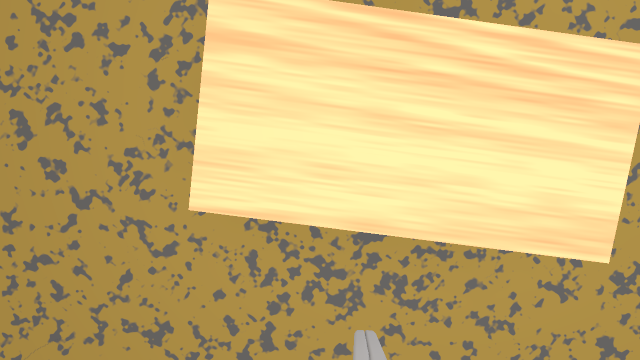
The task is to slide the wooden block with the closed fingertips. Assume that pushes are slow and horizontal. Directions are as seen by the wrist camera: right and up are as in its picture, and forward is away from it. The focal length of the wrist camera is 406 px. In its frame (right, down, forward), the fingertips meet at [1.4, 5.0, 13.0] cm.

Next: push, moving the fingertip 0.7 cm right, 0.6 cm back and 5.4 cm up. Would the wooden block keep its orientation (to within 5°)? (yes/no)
yes

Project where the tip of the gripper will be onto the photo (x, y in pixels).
[390, 166]

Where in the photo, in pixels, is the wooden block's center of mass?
[392, 130]

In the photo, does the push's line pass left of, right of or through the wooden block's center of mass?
Through it
